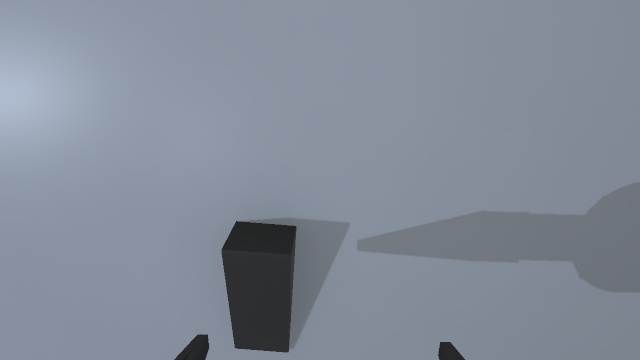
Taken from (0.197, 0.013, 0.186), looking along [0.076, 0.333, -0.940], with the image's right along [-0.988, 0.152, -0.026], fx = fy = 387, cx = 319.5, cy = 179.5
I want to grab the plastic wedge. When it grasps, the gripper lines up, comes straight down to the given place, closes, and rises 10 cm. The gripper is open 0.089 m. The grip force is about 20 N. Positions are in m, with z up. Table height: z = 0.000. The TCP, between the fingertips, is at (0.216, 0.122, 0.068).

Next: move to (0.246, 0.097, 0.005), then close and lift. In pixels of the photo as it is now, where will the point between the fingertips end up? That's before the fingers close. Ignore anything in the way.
(260, 224)

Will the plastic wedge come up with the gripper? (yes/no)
yes

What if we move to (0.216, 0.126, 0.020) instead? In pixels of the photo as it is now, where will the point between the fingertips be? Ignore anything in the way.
(326, 281)

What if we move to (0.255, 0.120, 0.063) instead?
(227, 343)

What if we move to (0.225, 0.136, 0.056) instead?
(307, 352)

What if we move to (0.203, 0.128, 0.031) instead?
(353, 297)

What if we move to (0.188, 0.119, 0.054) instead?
(389, 307)
